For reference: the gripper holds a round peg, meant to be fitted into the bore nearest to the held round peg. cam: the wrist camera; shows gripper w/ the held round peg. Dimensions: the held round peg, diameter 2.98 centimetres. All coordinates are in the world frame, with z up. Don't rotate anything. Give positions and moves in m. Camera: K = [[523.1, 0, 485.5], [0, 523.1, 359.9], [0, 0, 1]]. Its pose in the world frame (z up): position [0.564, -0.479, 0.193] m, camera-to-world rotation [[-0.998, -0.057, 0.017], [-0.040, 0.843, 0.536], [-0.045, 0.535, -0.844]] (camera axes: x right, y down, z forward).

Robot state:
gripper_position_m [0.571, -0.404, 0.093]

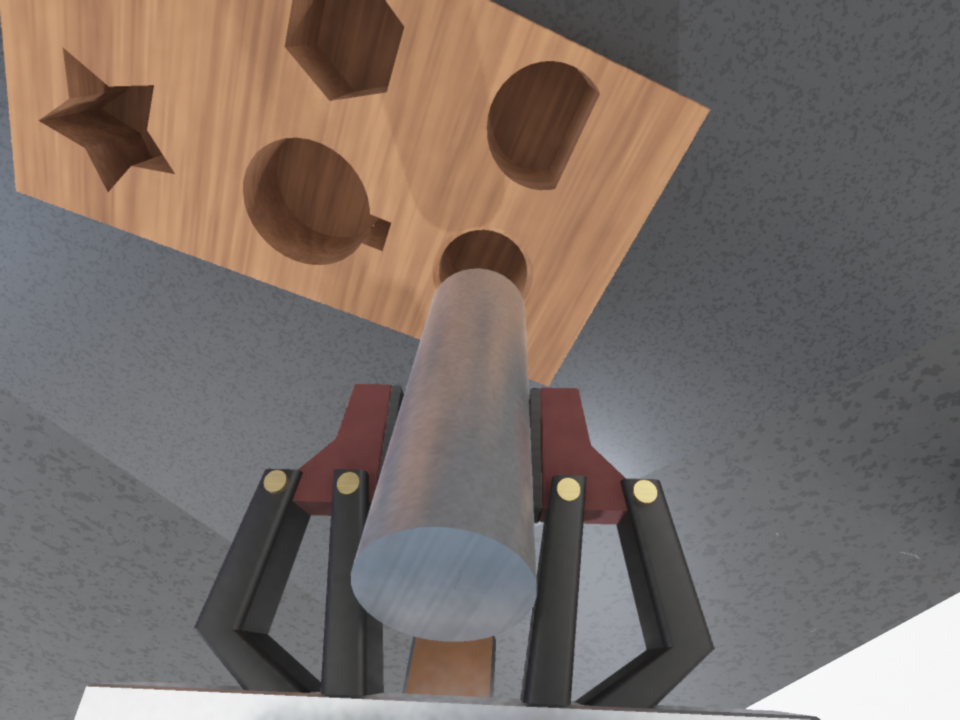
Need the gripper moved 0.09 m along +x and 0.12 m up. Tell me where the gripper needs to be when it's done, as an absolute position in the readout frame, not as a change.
[0.661, -0.404, 0.213]
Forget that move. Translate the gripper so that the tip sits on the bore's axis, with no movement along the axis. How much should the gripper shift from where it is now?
[0.000, -0.003, 0.000]
